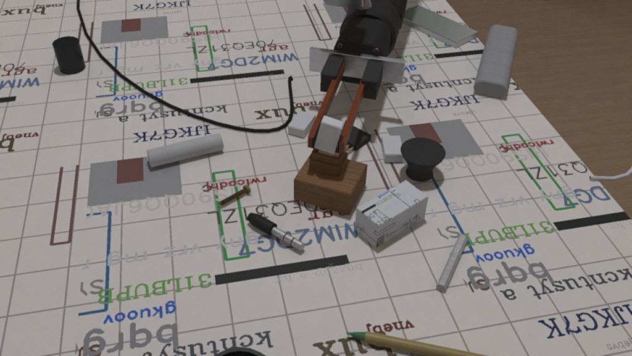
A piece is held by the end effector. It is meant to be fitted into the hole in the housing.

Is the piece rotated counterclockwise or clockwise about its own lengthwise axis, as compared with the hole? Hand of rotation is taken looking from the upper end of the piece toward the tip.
Counterclockwise
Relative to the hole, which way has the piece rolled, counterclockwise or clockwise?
Counterclockwise
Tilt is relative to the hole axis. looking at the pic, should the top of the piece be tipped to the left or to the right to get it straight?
left
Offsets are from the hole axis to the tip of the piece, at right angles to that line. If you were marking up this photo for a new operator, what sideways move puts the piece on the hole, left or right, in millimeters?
Right, 3.1 mm
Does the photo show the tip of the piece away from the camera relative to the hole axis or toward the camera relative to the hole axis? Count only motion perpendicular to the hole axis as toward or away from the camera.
Toward
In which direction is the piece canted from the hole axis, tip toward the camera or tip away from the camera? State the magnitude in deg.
Away, 3°
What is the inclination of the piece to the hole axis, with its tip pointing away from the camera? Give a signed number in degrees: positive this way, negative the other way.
3
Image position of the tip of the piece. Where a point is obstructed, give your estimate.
x=325, y=148
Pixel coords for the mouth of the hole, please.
x=328, y=150
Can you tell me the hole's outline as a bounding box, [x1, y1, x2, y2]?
[314, 142, 342, 157]
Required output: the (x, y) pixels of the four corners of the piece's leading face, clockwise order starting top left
x=317, y=142, x=335, y=148, x=332, y=154, x=315, y=148
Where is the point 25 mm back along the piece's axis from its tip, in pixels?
x=332, y=124
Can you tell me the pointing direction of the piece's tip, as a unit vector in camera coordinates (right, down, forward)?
[-0.21, 0.70, 0.68]
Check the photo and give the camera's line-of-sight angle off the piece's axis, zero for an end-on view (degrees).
50°
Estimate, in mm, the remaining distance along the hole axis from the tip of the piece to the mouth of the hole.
4.1 mm
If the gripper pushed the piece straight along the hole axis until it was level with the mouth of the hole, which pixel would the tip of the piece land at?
x=324, y=152
